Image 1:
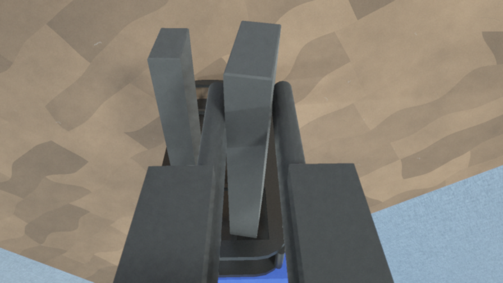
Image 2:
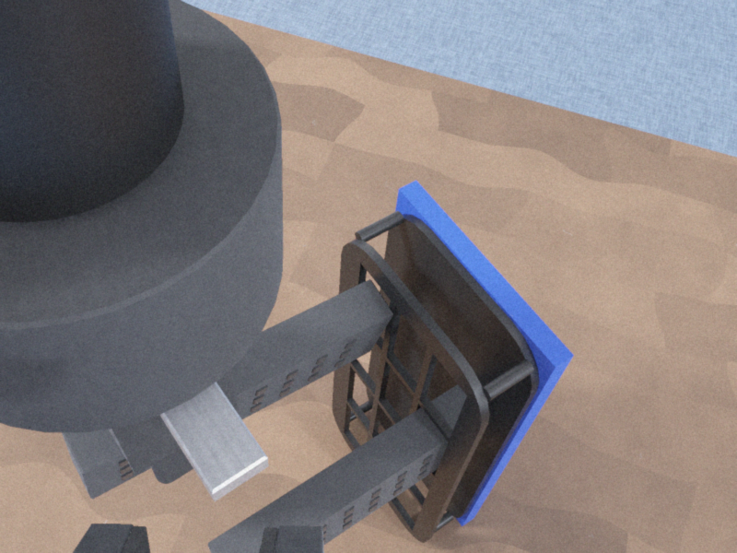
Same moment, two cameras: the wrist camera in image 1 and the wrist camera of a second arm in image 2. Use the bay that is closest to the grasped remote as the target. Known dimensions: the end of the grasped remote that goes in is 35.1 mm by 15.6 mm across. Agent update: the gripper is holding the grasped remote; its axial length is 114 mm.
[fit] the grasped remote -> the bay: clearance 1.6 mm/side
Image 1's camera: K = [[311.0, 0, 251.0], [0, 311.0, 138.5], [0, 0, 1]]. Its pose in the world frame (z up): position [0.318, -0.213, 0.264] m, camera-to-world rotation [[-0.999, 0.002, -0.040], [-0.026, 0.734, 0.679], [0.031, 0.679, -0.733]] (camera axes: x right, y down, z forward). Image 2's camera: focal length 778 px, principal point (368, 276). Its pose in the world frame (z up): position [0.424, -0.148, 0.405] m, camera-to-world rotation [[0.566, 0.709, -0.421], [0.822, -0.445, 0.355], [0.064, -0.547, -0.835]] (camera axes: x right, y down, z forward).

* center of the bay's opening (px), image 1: (252, 211)
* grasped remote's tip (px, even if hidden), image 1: (247, 209)
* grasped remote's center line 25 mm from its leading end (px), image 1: (248, 187)
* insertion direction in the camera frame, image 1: [-0.03, 0.73, 0.68]
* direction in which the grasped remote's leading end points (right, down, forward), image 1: [-0.03, 0.67, 0.74]
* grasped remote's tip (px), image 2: (371, 316)
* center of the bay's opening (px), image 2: (371, 308)
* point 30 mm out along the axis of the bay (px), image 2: (303, 346)
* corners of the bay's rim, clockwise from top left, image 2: (360, 262), (390, 300), (381, 350), (355, 315)
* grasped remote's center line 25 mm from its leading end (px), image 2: (315, 344)
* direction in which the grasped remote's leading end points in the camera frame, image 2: [0.81, -0.39, 0.43]
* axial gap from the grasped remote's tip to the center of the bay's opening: 1.9 mm
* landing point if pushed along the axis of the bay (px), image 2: (375, 314)
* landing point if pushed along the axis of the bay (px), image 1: (247, 211)
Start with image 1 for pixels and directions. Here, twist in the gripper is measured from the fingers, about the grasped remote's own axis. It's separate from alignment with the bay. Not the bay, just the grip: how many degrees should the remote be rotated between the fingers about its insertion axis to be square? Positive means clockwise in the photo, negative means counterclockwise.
-9°
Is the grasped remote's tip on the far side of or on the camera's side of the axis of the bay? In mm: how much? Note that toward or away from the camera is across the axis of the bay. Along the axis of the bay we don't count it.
0.0 mm
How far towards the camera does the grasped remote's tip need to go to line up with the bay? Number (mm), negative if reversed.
0.0
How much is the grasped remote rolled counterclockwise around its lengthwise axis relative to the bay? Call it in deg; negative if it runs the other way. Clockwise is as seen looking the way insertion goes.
-10
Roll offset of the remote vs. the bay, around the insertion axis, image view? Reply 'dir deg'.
cw 10
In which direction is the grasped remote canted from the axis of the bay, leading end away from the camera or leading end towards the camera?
away
